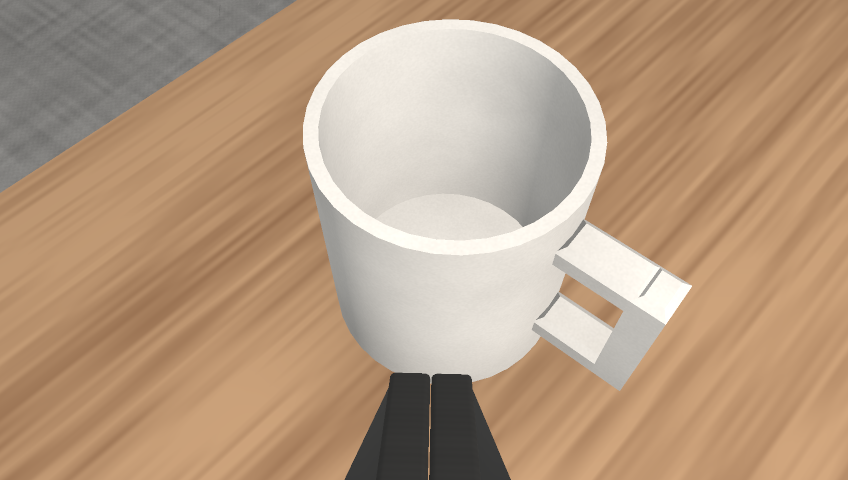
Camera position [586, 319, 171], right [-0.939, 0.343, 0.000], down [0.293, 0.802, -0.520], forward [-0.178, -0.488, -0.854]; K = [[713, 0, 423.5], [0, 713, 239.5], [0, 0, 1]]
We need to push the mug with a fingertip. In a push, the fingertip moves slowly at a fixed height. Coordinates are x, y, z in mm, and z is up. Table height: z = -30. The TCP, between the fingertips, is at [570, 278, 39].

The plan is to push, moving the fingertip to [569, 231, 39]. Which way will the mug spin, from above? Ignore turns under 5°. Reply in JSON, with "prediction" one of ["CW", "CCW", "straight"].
{"prediction": "CW"}
